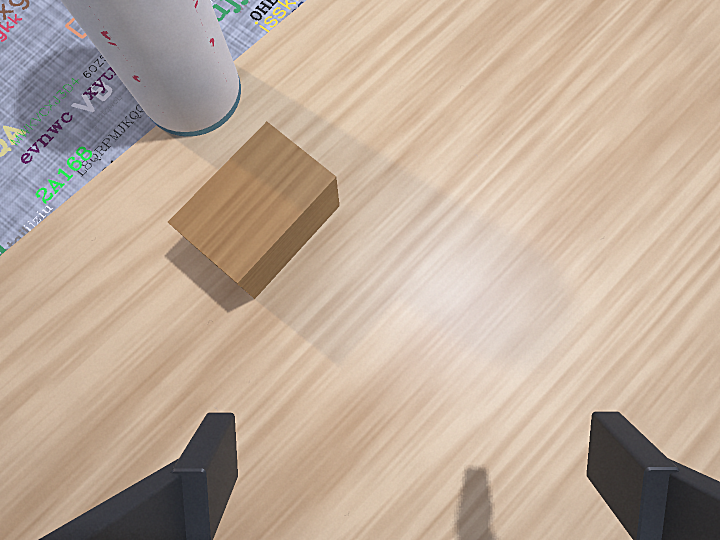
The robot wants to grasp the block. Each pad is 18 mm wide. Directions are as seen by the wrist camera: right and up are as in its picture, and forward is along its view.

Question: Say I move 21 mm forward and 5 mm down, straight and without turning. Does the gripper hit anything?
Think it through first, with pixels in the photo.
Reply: Path of the gripper's tip: (412, 445) to (406, 439)
Height above the table: 91 mm to 70 mm
Nothing is in the way.
Answer: No.
